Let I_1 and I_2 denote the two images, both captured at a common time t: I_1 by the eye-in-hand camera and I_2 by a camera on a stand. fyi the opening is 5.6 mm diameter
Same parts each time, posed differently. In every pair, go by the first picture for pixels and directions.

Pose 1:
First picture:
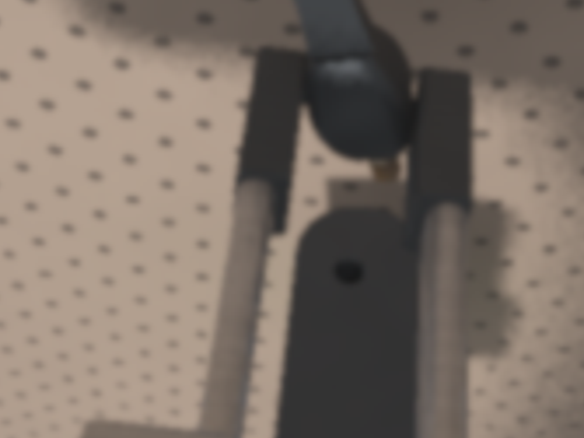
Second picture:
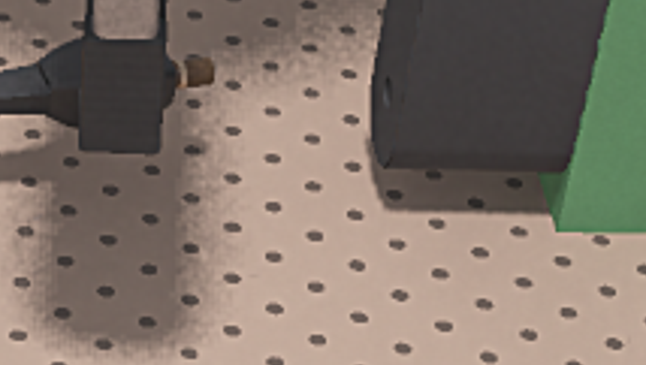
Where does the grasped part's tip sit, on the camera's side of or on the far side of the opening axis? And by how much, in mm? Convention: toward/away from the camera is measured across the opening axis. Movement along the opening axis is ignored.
far side, 0.6 mm
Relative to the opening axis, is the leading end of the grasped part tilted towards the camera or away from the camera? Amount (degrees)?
towards, 1°
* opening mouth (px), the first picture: (349, 270)
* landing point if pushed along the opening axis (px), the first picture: (386, 267)
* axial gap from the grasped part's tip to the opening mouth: 29.9 mm

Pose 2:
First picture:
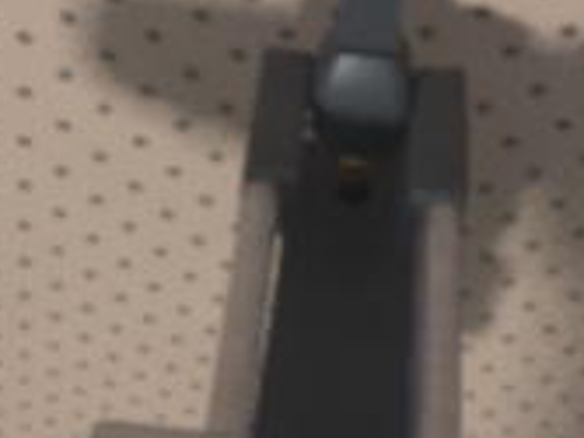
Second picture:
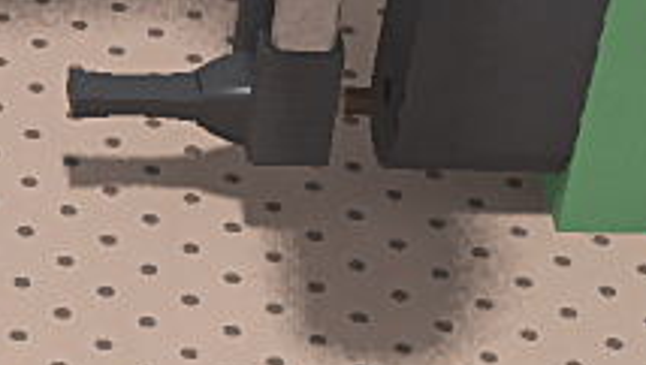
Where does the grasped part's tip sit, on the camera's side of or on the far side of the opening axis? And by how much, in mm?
far side, 1.7 mm
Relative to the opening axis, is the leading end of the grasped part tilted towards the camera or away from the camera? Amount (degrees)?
away, 1°
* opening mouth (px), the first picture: (353, 191)
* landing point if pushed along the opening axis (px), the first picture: (351, 182)
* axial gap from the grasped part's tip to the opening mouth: 2.7 mm
